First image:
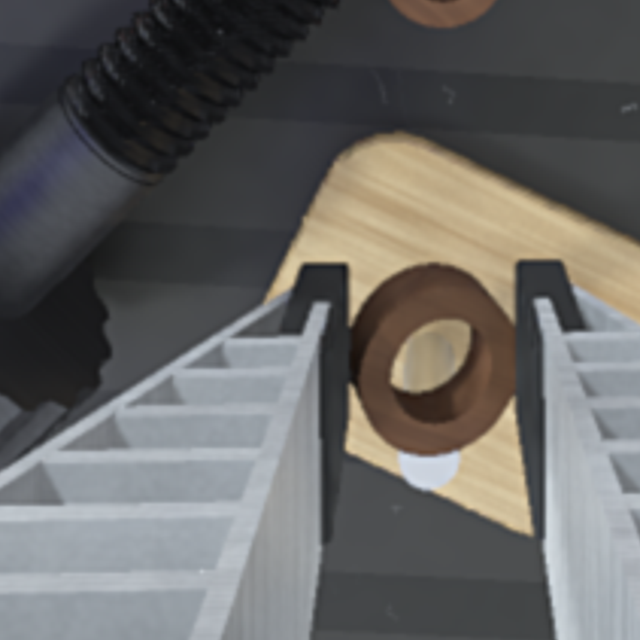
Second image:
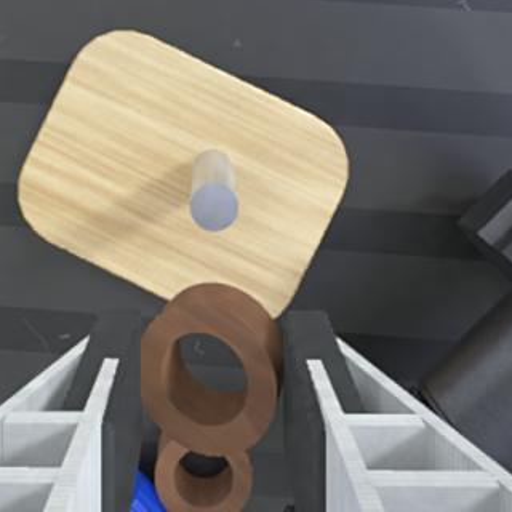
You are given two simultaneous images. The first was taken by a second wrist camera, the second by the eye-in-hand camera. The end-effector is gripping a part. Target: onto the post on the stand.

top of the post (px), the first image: (429, 459)
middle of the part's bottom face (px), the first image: (423, 341)
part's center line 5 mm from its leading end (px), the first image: (435, 360)
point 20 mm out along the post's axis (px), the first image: (428, 558)
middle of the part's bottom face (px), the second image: (219, 350)
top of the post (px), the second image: (214, 207)
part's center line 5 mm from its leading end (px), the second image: (209, 367)
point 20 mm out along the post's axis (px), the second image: (215, 253)
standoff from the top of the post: 7.7 mm
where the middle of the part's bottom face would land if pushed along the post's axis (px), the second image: (218, 324)
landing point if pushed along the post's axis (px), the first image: (424, 315)
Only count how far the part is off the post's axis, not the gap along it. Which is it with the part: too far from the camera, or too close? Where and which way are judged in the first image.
Too close to the camera, 19.0 mm.
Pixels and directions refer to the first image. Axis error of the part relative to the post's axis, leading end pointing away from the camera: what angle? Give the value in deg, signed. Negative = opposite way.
-1.2
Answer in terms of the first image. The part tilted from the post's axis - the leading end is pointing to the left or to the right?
left
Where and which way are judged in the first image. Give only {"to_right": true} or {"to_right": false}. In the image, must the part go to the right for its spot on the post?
{"to_right": true}
